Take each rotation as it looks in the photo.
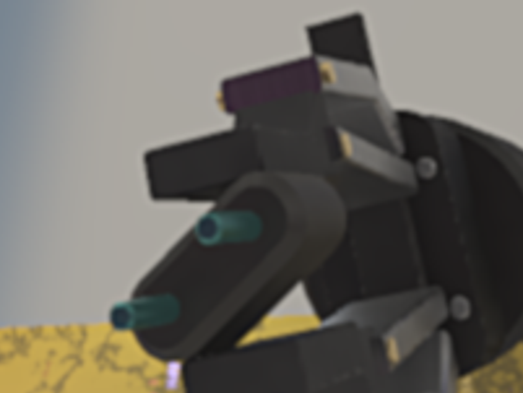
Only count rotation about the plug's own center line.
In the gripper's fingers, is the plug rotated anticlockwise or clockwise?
anticlockwise
